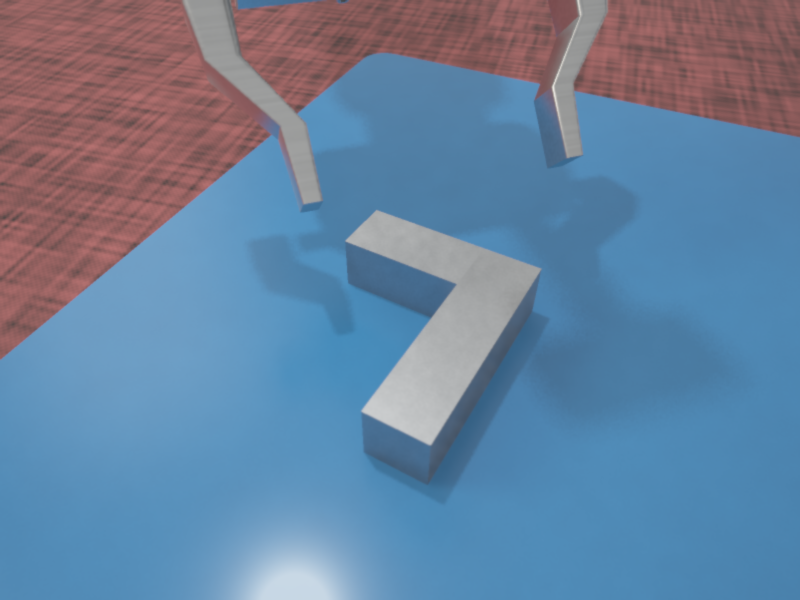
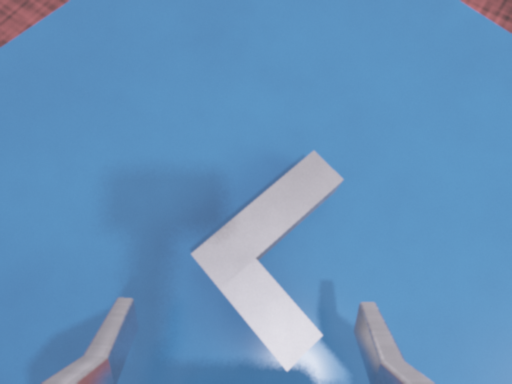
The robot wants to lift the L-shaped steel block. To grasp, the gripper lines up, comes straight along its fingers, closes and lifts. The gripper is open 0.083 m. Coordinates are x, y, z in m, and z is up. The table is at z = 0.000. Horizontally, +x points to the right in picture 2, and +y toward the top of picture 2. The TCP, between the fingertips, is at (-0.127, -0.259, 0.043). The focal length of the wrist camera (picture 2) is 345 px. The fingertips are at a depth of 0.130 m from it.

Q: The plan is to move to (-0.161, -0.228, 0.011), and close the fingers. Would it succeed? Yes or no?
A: No
